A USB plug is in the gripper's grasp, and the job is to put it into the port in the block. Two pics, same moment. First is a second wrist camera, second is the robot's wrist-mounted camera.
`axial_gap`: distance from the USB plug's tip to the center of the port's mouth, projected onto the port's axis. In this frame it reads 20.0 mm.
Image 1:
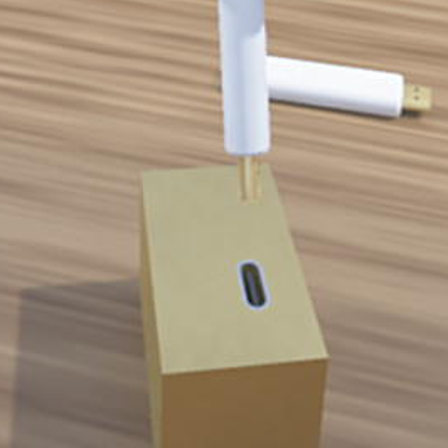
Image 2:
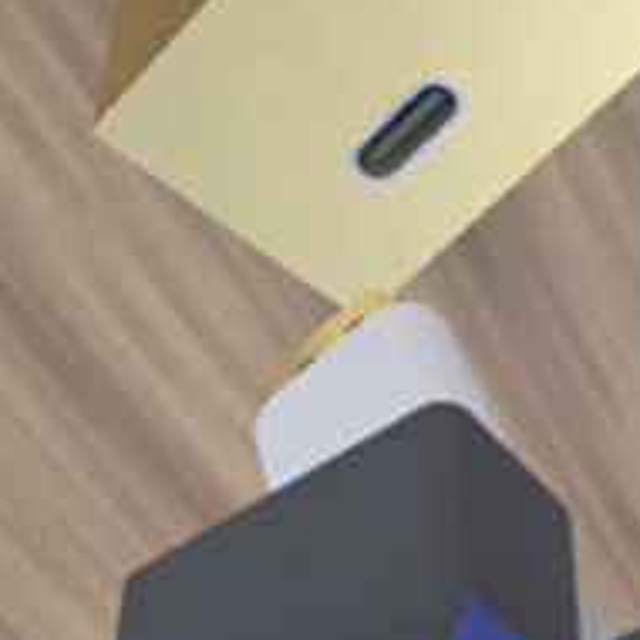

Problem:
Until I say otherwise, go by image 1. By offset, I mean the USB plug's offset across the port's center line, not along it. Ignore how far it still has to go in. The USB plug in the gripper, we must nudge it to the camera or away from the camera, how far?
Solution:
Away from the camera, 4.0 mm.

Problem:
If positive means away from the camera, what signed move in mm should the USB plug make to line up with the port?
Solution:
+4.0 mm

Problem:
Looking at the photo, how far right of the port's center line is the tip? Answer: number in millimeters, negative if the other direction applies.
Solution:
-1.3

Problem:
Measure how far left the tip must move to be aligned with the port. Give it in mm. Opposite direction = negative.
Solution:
-1.3

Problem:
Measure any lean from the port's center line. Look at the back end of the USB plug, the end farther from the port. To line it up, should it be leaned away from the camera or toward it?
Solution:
Toward it

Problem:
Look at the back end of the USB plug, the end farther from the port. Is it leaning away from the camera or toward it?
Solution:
Away

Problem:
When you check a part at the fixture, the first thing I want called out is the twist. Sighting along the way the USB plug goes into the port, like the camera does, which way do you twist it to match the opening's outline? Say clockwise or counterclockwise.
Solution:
counterclockwise

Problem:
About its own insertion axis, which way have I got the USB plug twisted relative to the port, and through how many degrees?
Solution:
Clockwise, through 10.8 degrees.

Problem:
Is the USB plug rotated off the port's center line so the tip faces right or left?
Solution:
right

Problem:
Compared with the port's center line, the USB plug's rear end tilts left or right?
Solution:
left
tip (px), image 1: (250, 191)
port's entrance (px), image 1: (252, 284)
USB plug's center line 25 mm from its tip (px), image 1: (242, 12)
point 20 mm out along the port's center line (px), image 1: (260, 173)
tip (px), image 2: (336, 338)
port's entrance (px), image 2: (406, 132)
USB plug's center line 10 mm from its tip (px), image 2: (363, 411)
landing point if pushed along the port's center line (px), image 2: (346, 147)
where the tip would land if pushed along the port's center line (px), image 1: (243, 304)

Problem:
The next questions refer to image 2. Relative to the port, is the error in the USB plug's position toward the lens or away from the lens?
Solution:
Away from the lens

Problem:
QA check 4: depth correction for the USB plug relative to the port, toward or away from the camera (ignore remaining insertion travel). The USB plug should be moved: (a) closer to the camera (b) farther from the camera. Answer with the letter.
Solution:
a
